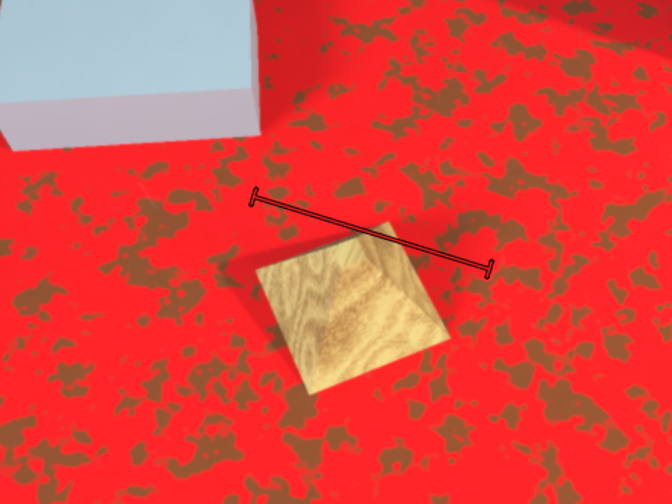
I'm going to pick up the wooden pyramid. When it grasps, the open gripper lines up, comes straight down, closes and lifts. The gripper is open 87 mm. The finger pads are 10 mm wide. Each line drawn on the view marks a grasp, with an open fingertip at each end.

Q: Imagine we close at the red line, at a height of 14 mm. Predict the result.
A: It slips out of the fingers as they lift.
